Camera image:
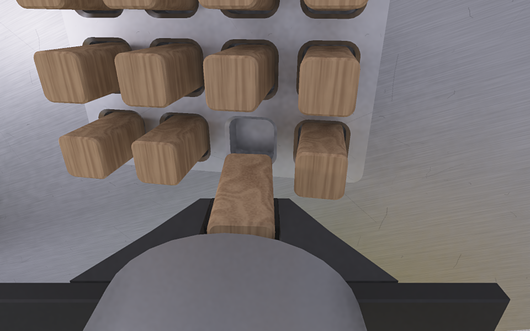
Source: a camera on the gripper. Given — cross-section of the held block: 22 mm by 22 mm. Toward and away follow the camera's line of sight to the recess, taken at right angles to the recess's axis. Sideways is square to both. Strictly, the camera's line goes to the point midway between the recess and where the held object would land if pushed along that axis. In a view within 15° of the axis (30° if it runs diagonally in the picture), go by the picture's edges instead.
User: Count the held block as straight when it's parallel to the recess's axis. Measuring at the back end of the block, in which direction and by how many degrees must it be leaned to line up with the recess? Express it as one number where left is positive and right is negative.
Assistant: +9°

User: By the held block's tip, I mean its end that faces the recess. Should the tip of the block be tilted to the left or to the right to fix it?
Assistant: The tip should be tilted to the right.

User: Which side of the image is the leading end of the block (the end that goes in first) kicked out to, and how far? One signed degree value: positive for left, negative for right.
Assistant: 9°

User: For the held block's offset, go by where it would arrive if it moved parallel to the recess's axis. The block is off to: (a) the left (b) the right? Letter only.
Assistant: b

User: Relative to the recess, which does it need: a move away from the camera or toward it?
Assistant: toward

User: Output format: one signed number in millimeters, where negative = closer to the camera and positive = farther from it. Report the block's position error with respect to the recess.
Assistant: 3.1

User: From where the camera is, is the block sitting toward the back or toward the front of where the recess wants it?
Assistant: back
